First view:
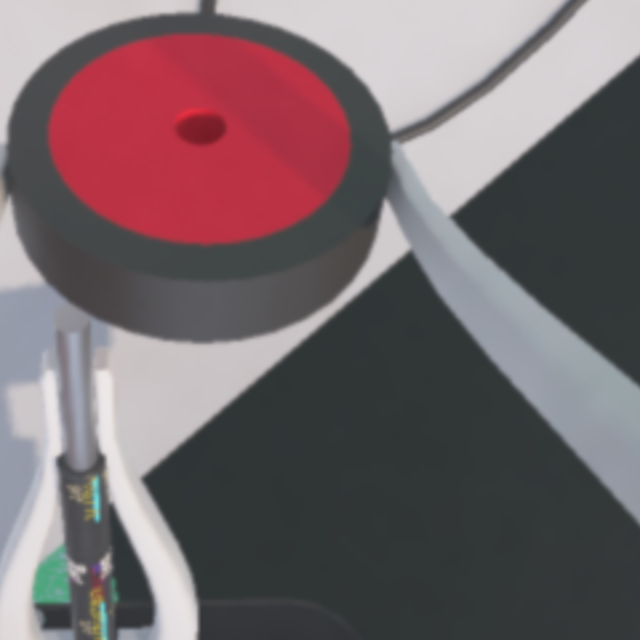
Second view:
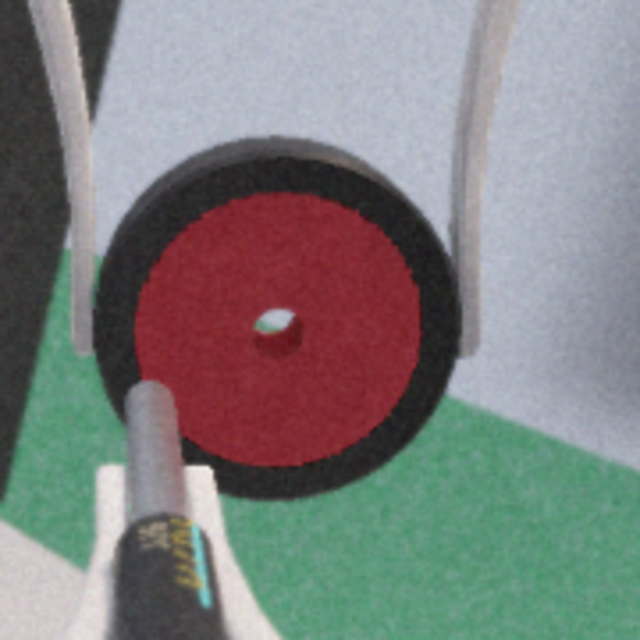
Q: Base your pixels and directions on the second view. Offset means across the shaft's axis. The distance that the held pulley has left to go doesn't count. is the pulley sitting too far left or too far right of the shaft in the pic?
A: too far right

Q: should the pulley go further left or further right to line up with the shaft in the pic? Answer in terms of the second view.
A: further left

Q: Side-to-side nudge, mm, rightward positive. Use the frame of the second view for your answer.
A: -16.8 mm

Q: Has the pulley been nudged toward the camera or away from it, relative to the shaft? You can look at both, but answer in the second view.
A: Away from it

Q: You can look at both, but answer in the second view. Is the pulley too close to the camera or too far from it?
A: Too far

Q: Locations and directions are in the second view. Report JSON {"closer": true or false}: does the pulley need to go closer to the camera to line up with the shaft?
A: {"closer": true}
